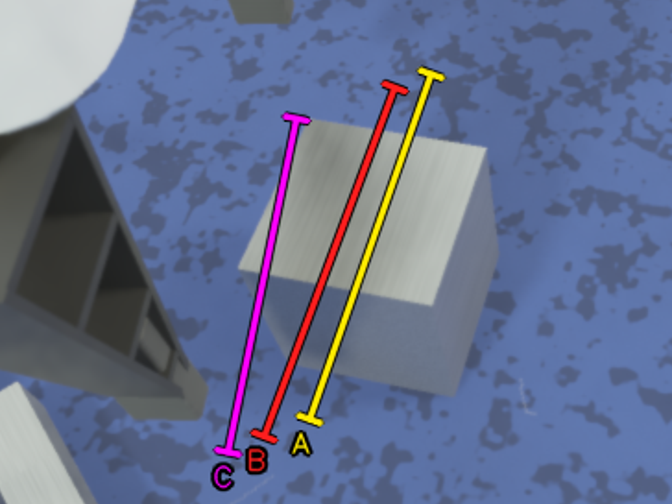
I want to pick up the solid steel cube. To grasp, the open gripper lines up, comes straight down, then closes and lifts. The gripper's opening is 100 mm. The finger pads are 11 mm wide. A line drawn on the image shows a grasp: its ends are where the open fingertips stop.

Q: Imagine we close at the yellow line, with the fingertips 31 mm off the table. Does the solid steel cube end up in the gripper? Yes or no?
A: Yes
